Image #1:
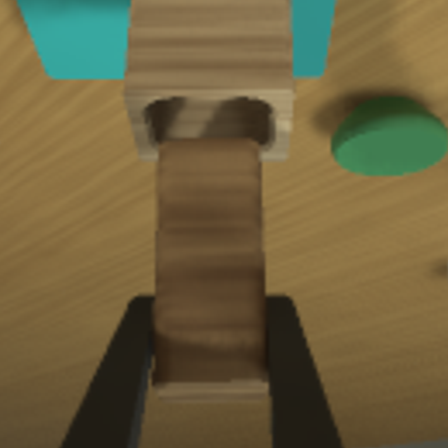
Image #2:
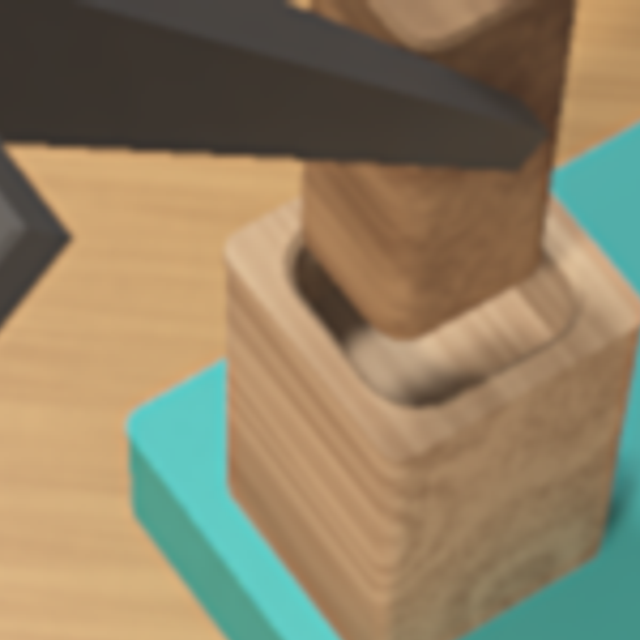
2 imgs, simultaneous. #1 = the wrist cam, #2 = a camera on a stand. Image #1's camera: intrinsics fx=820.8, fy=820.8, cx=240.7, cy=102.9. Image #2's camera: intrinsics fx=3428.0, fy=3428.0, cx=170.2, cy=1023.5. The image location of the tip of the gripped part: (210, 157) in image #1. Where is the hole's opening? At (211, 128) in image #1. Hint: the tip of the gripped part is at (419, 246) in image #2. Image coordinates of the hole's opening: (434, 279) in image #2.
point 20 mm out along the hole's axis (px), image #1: (209, 215)
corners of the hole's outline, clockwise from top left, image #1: (145, 99), (272, 99), (269, 154), (157, 154)
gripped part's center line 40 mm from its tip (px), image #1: (211, 354)
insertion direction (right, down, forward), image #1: [0.00, -0.87, 0.49]
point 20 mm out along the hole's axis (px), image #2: (443, 168)
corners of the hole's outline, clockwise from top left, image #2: (270, 252), (463, 143), (599, 306), (403, 420)
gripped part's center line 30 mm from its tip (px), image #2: (436, 59)
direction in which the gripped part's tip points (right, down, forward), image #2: [0.01, 0.41, 0.91]
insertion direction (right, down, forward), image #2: [0.02, 0.38, 0.93]
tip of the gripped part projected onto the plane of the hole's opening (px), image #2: (416, 289)
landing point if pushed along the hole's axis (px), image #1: (210, 123)

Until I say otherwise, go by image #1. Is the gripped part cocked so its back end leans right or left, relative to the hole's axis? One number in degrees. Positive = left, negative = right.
-1.5

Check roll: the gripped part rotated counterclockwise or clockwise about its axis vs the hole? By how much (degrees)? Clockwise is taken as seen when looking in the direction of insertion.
clockwise, 0.2°

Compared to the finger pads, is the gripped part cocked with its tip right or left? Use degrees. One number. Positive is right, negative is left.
-1.4

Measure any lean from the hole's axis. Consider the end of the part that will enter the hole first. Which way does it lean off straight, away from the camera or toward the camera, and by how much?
Toward the camera, 1.6°

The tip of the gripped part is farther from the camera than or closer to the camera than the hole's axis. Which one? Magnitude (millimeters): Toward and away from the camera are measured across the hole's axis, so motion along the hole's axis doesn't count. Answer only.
closer, 2 mm

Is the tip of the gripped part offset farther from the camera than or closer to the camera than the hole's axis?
closer

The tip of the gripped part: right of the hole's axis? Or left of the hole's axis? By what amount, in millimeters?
0 mm

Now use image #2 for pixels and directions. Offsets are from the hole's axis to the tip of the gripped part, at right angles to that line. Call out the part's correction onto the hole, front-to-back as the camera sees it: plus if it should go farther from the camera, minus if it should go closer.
+1 mm

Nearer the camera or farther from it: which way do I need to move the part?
Farther from it.
